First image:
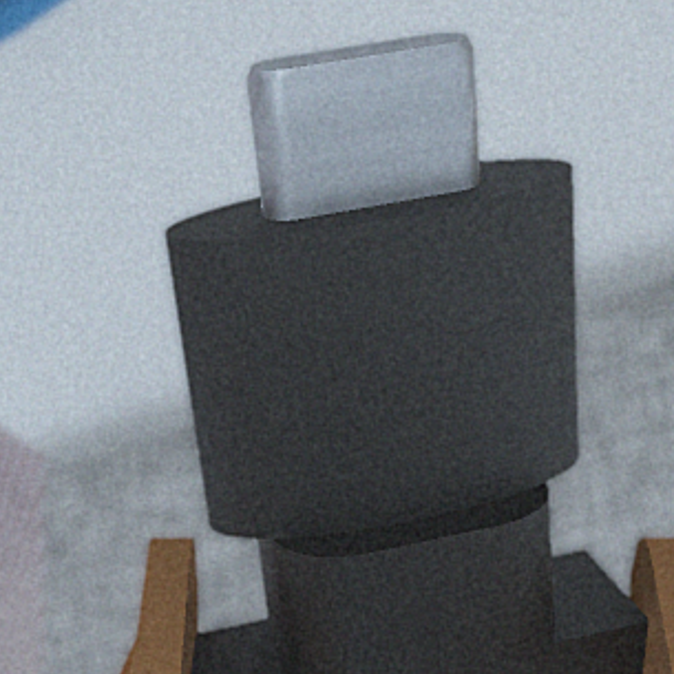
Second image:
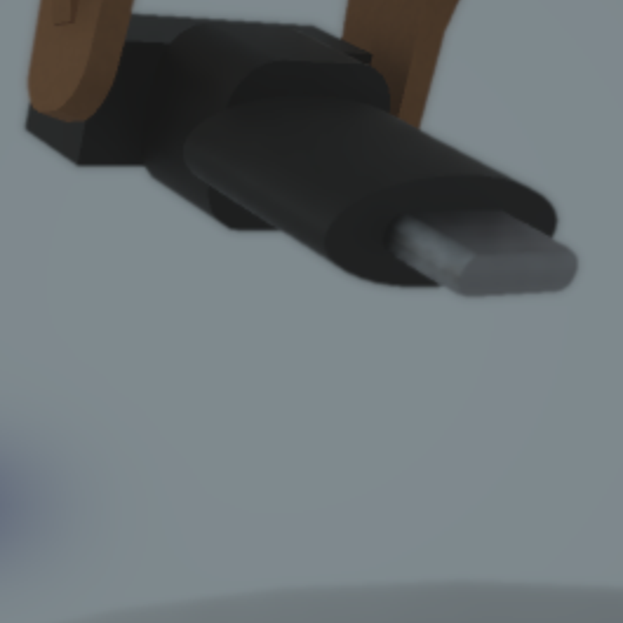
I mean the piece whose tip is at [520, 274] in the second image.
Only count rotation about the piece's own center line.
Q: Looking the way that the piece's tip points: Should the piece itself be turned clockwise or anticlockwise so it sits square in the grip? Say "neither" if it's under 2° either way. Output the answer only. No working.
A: anticlockwise
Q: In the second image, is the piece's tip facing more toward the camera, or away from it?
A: toward
